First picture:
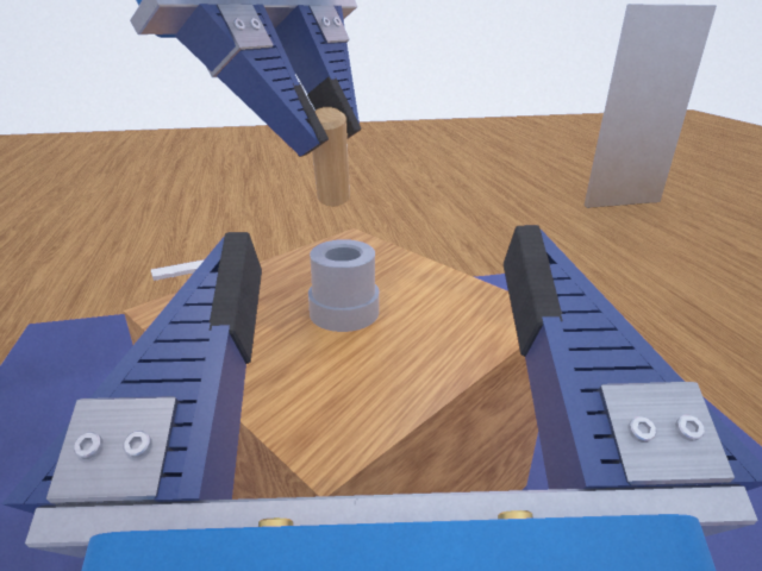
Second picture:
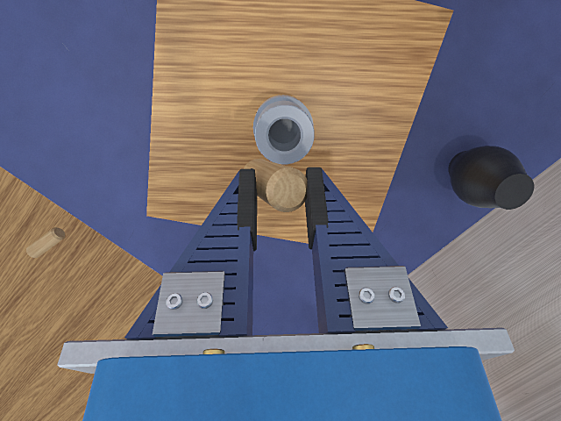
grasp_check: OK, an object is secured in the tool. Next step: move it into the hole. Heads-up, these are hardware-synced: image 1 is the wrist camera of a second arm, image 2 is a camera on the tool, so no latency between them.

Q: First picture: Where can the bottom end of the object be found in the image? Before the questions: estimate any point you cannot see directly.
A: (334, 198)
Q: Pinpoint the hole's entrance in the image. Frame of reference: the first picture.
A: (342, 252)
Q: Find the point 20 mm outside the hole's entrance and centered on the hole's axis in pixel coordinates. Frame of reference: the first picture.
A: (341, 211)
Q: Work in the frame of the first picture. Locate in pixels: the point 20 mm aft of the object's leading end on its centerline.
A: (331, 163)
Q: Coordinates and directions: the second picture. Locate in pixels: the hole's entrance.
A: (284, 135)
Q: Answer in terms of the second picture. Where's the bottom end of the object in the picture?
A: (257, 175)
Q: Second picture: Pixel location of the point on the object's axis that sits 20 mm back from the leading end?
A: (269, 181)
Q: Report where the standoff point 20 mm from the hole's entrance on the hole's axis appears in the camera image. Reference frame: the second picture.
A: (286, 144)
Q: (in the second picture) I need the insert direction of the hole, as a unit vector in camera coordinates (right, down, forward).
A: [-0.02, -0.40, 0.92]
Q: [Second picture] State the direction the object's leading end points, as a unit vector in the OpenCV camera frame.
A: [-0.31, -0.20, 0.93]
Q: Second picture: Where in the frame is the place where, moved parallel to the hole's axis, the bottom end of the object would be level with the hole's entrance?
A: (258, 163)
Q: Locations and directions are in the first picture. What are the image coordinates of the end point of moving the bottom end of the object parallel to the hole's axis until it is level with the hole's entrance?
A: (335, 235)
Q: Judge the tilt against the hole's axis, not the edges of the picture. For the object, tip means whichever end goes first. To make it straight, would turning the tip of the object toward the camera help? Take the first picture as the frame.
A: Yes
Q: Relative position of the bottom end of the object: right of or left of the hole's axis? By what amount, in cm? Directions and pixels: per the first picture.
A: 0.32 cm left
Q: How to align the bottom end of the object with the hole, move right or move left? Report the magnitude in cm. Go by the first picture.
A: 0.32 cm right
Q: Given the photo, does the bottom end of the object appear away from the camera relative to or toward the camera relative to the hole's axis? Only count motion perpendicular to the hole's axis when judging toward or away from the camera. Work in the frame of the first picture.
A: Away
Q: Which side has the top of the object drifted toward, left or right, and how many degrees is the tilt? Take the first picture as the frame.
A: Left, 2°
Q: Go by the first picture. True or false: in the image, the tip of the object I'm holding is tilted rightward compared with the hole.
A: True
